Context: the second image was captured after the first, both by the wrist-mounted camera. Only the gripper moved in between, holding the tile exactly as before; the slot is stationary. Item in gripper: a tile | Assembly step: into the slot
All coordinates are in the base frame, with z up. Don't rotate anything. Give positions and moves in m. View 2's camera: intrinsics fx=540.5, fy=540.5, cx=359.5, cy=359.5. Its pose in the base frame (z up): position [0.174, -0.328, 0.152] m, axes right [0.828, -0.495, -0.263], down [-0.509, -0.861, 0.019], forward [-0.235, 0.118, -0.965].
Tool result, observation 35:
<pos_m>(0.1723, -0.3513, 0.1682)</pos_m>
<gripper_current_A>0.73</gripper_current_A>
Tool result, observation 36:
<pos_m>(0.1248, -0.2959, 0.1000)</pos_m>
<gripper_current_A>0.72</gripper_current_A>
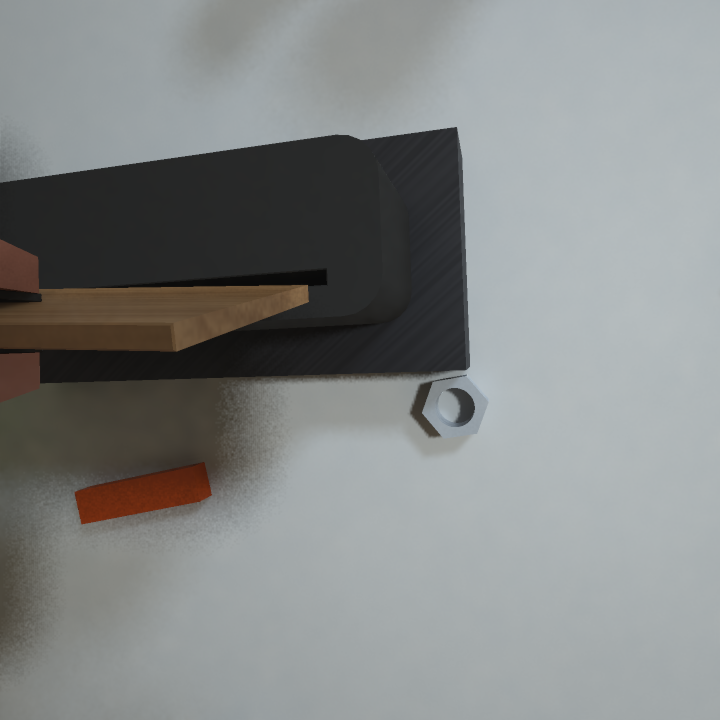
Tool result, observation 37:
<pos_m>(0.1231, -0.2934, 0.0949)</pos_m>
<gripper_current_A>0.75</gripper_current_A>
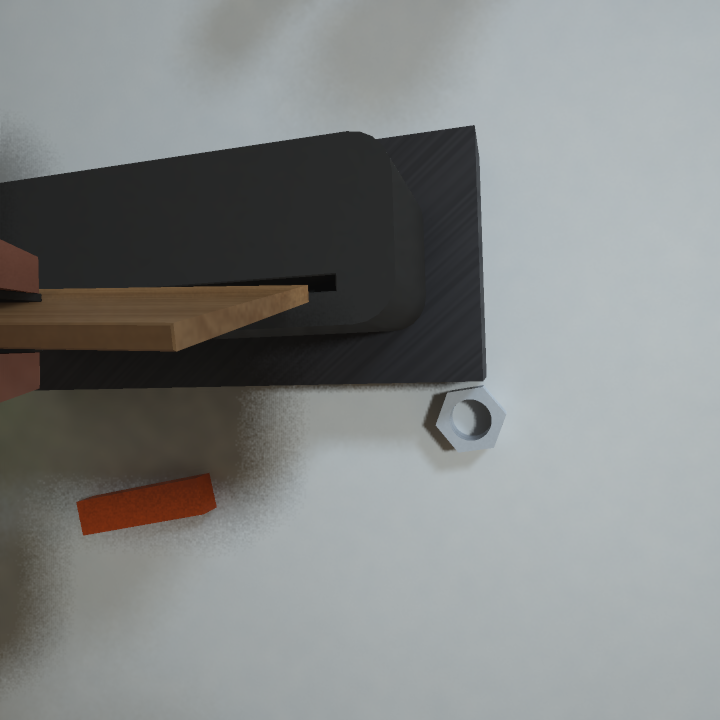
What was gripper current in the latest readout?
0.75 A

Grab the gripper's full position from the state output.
(0.1231, -0.2934, 0.0949)
